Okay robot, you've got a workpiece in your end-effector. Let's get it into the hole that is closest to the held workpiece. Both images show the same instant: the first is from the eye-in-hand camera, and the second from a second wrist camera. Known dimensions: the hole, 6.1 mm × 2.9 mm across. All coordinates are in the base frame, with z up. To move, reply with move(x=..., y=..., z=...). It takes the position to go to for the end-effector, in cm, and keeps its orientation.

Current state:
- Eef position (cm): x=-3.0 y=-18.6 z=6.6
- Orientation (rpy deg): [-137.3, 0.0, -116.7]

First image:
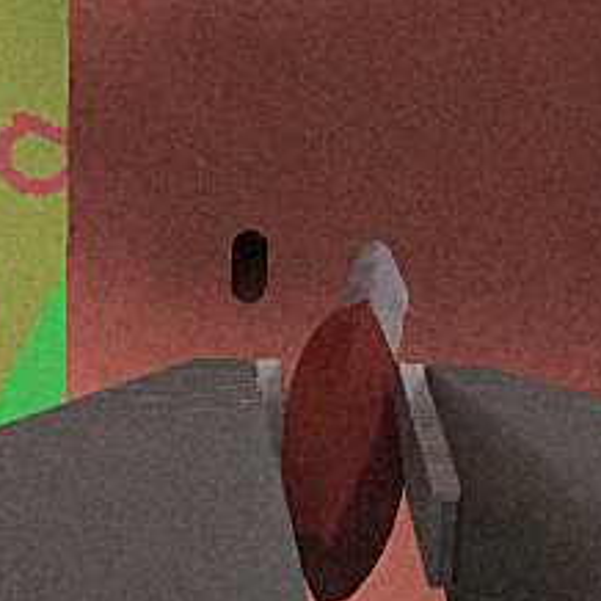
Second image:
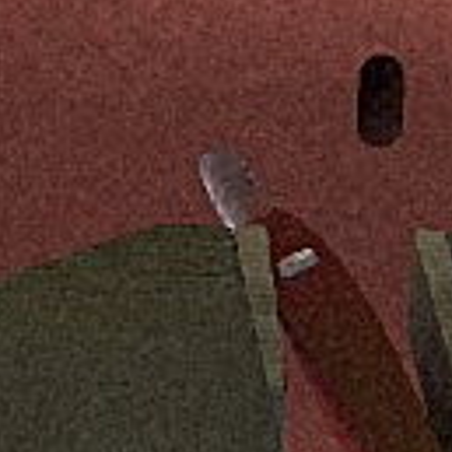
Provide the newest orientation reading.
[-137.3, 0.0, -116.7]

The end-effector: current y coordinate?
-18.6
